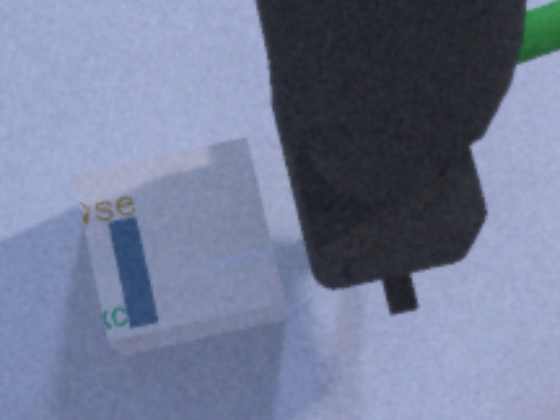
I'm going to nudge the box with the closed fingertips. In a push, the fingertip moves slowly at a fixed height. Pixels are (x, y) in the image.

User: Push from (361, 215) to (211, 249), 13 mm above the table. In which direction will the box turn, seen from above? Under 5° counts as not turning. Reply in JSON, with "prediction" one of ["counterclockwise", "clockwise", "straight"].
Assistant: {"prediction": "straight"}
